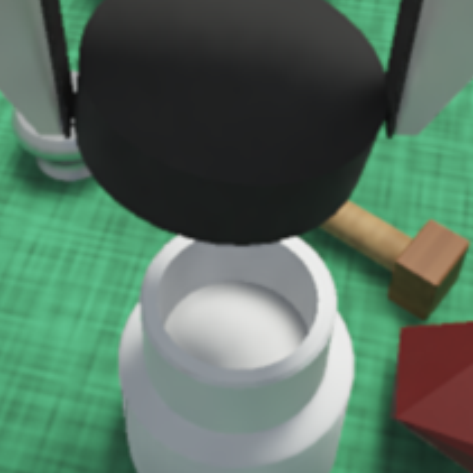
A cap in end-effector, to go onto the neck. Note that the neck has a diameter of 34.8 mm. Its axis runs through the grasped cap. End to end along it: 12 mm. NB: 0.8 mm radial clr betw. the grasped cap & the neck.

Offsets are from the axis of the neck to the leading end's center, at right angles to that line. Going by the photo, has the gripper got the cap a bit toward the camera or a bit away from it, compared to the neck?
A bit toward the camera, 3.8 mm.

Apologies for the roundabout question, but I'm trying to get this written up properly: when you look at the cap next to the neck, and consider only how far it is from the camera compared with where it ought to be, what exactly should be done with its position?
Move it farther from the camera

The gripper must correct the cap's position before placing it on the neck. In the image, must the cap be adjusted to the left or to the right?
To the right

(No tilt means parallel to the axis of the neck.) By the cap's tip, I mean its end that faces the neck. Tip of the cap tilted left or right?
Left

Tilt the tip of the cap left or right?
Right
